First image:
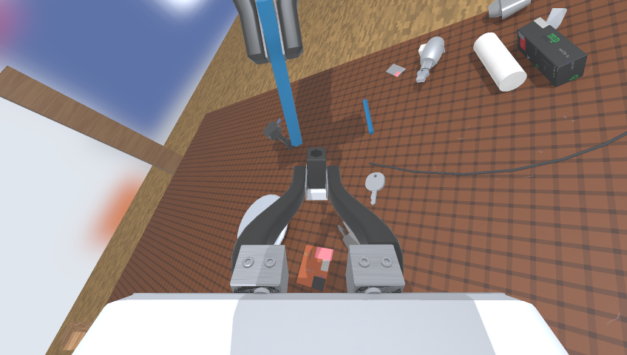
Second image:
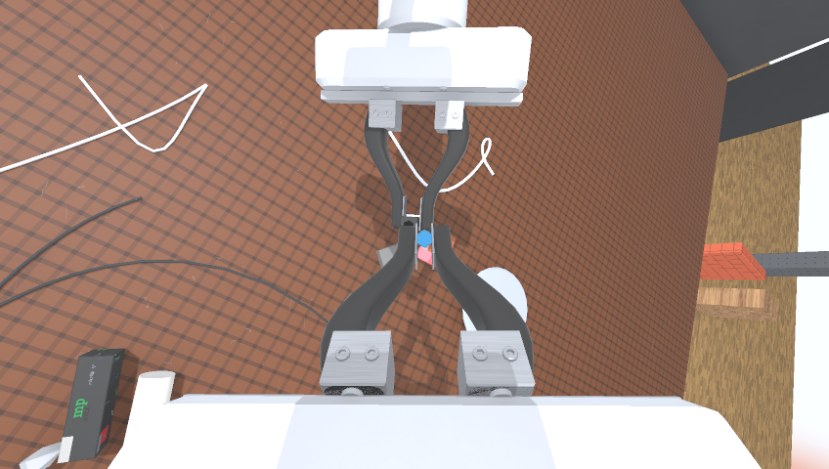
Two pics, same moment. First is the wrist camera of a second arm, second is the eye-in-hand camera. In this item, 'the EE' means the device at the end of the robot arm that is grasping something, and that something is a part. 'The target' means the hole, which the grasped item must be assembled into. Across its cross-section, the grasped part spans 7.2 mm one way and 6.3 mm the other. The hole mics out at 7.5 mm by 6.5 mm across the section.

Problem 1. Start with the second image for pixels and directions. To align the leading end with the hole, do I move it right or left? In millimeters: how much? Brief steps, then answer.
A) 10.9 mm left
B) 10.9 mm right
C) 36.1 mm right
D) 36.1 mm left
Leading end at [424, 235], hole at [408, 225]
Gap along the axis ≈ 4.0 mm
Pushed straight in, it lands at [425, 234]
Its miss has a component of 16.8 px right
Scale that way ≈ 1.54 px/mm
Offset = 16.8 / 1.54 = 10.9 mm
=> A
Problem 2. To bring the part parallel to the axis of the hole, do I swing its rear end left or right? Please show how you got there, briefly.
Leading end at [424, 235]
50 mm back along its center line: [424, 237]
If it were straight, that would be at [411, 240]
The difference has a component of 12.8 px right
At about 2.09 px/mm, that's 12.8 / 2.09 = 6.1 mm
Its rear end leans asin(6.1 / 50) = 7° that way, so its leading end points left
=> Left
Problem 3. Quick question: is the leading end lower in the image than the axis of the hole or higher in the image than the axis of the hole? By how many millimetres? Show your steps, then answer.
Leading end at [424, 235], hole at [408, 225]
Gap along the axis ≈ 4.0 mm
Pushed straight in, it lands at [425, 234]
Its miss has a component of 8.7 px down in the image
Scale that way ≈ 1.56 px/mm
Offset = 8.7 / 1.56 = 5.6 mm
=> 5.6 mm lower
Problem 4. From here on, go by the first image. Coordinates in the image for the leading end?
[296, 142]
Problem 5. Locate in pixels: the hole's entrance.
[316, 153]
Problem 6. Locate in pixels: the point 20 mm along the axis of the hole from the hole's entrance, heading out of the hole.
[316, 123]
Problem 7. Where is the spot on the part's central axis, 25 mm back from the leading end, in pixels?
[288, 104]
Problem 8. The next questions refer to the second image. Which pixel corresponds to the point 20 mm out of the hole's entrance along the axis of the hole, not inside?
[402, 226]
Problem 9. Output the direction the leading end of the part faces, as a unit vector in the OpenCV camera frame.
[0.03, -0.02, 1.00]
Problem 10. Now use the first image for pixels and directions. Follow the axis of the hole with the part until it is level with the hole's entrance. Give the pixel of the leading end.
[297, 148]
